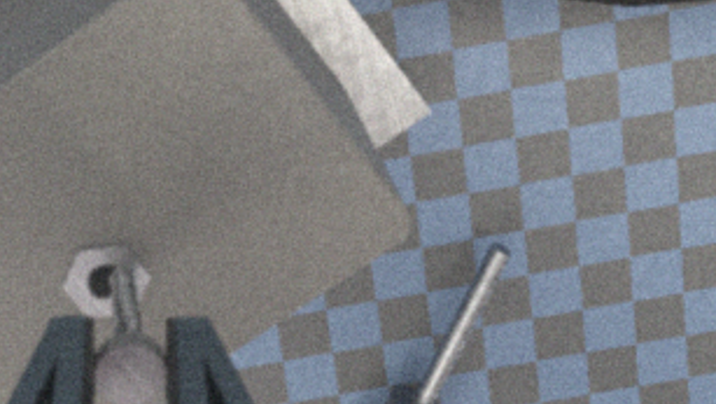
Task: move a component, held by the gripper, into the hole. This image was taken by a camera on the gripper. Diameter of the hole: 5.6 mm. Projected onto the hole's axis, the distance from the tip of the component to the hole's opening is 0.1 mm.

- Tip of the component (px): (123, 276)
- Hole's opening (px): (106, 282)
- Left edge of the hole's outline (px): (87, 283)
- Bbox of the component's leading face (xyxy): [110, 264, 137, 288]
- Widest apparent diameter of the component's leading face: 27 px
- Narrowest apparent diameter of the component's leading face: 23 px
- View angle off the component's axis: 33 degrees
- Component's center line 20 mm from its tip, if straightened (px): (129, 360)
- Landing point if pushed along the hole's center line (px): (123, 275)
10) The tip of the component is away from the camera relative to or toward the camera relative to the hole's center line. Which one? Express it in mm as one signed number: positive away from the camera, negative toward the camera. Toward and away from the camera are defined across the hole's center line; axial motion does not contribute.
-1.0
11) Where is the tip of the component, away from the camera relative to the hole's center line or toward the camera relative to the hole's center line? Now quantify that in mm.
Toward, 1.0 mm
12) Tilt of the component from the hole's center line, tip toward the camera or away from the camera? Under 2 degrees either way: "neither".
neither
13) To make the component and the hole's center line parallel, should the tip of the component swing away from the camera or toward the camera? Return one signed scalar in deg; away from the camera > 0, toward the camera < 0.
0
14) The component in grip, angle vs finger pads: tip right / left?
Left
